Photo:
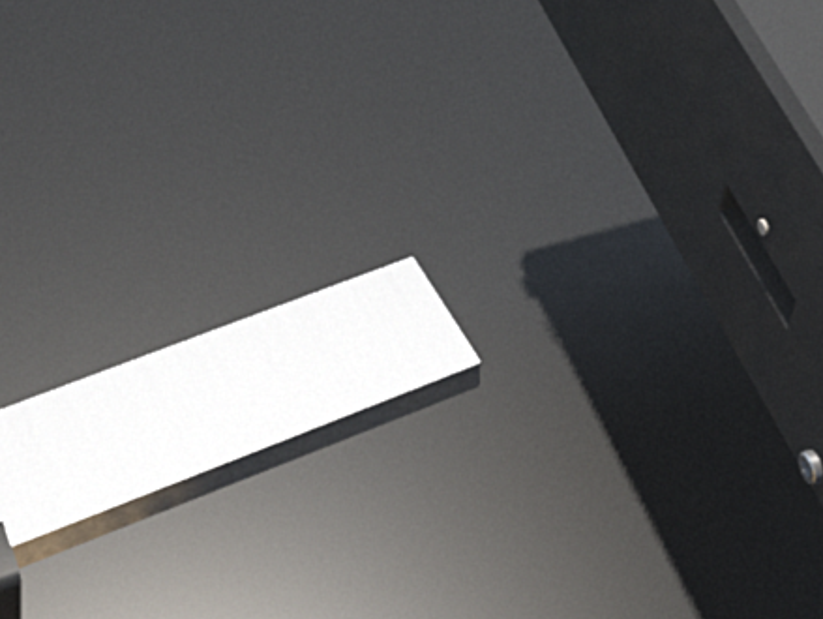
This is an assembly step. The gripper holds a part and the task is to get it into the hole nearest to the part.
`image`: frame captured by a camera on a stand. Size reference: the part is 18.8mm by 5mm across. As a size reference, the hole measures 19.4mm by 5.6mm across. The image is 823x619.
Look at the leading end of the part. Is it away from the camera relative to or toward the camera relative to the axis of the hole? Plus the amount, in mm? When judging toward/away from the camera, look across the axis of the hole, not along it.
Away, 6.2 mm
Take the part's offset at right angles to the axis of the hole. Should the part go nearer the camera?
Yes
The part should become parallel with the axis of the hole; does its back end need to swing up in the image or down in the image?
Up
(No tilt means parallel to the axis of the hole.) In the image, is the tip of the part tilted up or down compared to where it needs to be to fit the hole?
up
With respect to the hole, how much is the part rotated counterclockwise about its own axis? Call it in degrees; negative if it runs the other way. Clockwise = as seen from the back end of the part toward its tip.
5
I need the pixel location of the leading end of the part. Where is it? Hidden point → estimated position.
(446, 320)
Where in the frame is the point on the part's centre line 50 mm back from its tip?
(73, 463)
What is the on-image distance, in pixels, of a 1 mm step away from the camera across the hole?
3.1
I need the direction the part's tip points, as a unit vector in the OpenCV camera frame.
[0.90, -0.30, 0.32]
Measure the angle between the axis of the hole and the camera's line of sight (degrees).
66°
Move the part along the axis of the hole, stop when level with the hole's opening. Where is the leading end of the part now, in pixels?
(732, 241)
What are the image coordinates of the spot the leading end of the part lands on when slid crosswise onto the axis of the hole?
(465, 336)
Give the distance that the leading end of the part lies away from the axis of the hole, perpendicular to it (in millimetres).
6.7 mm
